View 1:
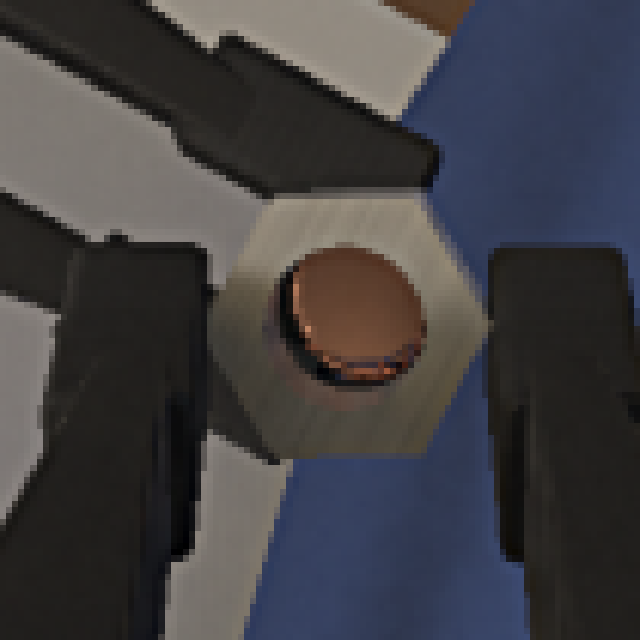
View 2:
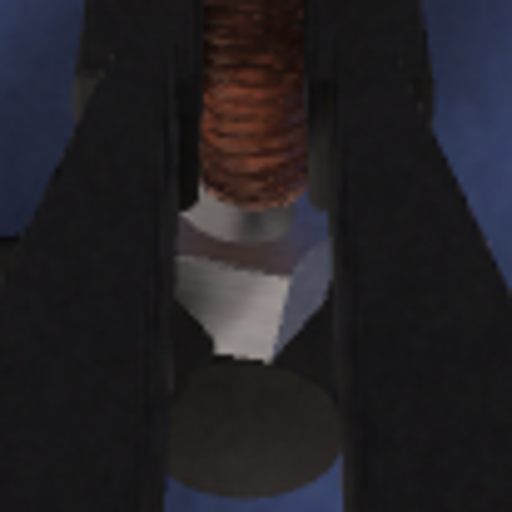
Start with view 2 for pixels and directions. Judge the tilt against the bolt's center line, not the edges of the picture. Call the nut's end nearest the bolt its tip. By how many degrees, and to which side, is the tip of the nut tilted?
11° to the right

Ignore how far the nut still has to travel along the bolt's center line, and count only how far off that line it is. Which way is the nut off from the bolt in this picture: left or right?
left

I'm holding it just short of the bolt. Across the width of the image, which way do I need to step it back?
To the right.

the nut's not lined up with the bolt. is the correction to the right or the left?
to the right
